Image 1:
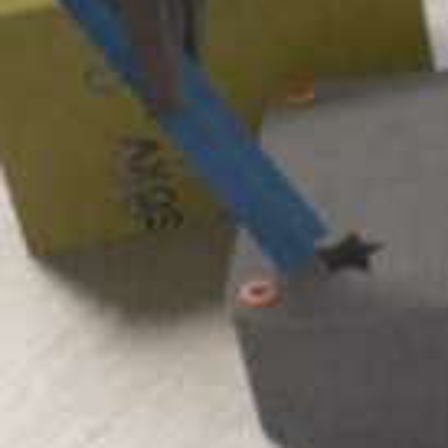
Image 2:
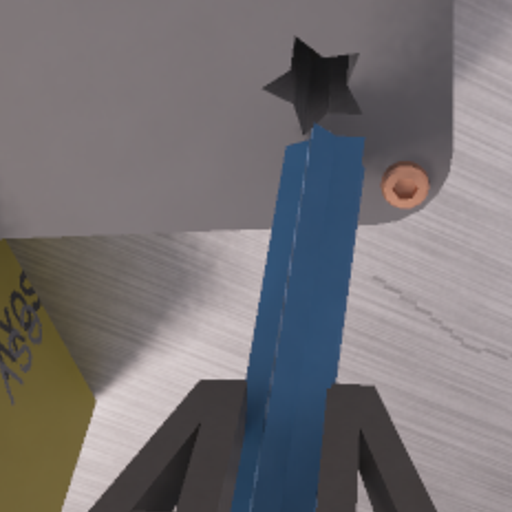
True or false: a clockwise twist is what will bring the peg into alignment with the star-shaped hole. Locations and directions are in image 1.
False
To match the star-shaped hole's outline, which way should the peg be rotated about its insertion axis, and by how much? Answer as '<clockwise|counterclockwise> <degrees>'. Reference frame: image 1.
counterclockwise 4
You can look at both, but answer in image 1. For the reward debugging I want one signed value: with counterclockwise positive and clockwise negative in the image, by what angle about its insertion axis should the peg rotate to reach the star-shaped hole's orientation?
4°
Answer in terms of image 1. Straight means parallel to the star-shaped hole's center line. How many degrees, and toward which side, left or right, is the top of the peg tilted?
24 degrees, left
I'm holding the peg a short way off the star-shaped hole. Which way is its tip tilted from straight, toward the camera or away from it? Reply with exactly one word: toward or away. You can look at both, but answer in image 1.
toward
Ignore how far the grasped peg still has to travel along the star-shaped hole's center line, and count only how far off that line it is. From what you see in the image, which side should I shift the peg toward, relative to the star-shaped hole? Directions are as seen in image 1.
The right
